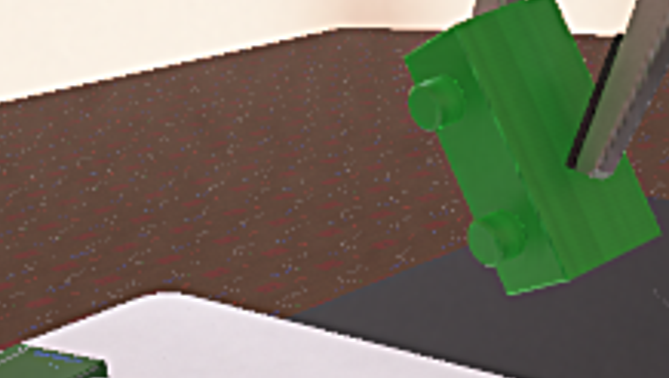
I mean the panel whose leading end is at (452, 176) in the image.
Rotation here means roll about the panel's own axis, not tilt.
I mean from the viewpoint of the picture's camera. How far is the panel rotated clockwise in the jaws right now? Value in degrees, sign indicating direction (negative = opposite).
-29
